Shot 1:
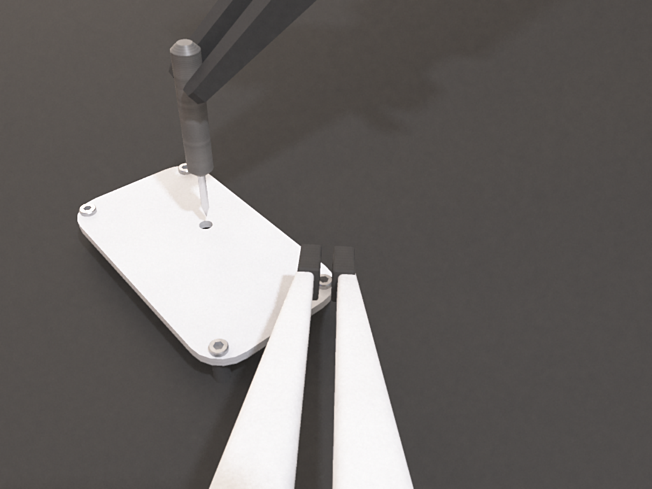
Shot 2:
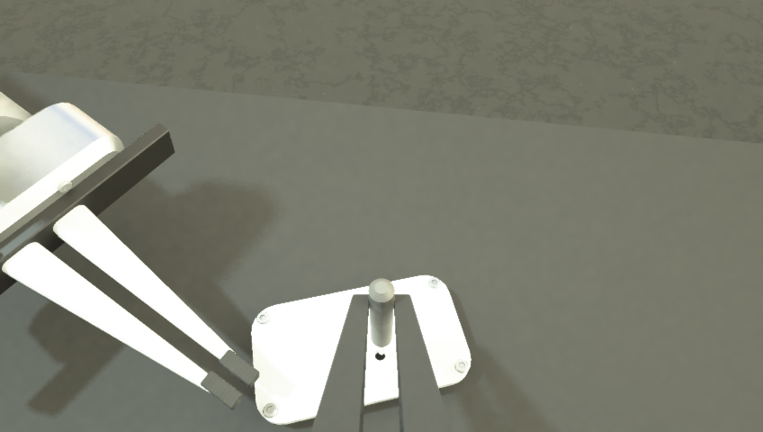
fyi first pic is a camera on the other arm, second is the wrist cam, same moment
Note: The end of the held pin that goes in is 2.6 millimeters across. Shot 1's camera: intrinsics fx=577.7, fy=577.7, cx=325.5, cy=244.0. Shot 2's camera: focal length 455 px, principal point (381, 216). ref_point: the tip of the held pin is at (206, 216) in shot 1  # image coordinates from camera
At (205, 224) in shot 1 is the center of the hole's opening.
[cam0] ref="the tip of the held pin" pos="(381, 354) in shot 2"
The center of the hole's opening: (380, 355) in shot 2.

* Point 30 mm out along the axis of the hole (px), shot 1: (196, 150)
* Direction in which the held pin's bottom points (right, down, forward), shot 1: [-0.04, 0.74, 0.67]
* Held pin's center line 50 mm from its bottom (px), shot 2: (381, 302)
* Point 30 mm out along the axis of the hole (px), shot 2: (379, 327)
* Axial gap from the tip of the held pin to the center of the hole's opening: 3 mm
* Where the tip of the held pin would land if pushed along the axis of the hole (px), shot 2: (381, 356)
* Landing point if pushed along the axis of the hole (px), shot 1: (207, 223)

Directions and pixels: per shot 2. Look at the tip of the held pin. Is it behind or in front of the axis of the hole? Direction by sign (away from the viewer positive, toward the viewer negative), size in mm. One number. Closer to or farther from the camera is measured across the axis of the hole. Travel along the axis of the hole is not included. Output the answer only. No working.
-1

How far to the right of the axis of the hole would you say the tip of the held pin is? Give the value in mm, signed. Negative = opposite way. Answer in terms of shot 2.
1

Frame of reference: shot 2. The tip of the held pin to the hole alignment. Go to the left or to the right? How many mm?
Left, 1 mm
